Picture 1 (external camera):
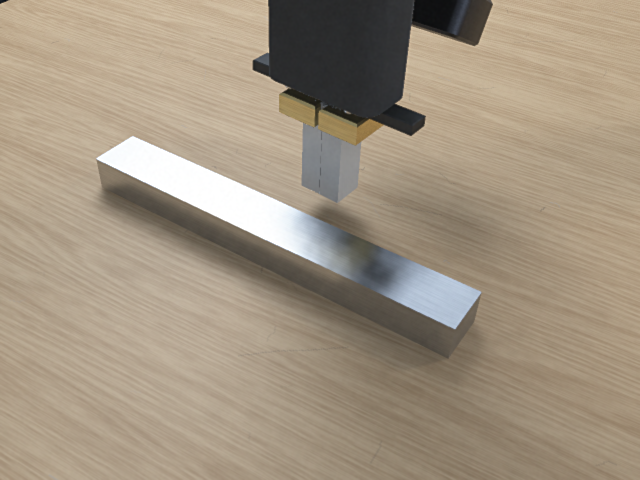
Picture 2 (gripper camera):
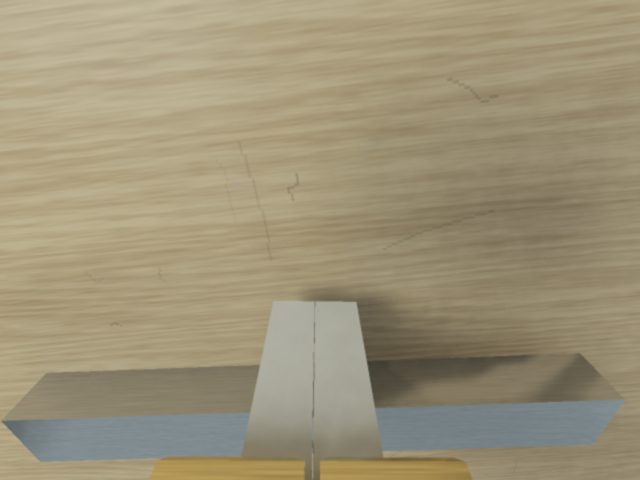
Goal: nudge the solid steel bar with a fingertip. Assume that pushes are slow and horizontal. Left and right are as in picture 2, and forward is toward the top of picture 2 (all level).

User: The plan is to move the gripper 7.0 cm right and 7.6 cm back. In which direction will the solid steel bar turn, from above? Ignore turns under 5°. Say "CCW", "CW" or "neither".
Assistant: CW
